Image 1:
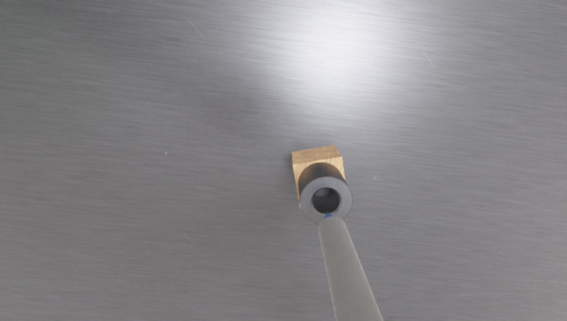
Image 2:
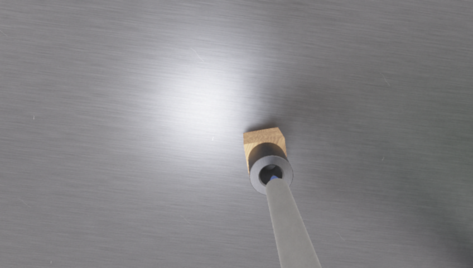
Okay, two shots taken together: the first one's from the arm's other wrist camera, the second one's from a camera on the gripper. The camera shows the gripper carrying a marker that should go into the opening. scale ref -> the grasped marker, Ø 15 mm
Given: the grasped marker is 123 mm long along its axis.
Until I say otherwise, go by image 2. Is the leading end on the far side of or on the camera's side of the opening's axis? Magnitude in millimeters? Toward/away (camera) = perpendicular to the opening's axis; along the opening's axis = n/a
Camera's side, 4 mm
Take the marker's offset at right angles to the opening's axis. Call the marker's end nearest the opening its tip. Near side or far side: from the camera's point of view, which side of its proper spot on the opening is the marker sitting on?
Near side
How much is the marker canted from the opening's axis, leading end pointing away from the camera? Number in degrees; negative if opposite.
0
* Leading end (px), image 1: (327, 213)
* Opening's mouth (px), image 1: (326, 202)
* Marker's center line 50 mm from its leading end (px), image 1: (343, 266)
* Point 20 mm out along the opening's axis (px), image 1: (331, 217)
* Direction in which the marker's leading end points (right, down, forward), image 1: [0.00, -0.27, 0.96]
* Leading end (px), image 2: (273, 175)
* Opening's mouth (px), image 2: (271, 176)
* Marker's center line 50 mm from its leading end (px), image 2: (286, 219)
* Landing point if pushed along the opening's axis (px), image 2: (271, 171)
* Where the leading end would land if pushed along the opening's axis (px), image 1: (325, 207)
